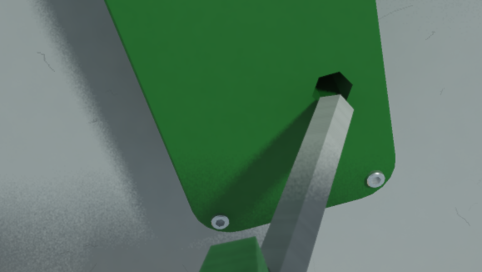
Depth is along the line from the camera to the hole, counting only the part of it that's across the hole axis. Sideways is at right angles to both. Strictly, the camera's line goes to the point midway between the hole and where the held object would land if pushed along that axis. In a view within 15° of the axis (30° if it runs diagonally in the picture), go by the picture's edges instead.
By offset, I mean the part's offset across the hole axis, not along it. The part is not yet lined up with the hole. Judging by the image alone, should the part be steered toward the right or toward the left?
Toward the right

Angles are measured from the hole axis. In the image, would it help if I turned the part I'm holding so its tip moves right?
No

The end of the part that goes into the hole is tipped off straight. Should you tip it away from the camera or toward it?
toward

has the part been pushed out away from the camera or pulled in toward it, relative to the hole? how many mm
pushed out away from the camera, 3.3 mm

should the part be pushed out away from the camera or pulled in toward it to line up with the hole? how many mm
pulled in toward the camera, 3.3 mm

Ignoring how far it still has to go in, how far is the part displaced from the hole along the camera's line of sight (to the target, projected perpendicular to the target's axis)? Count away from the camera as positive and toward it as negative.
+3.3 mm
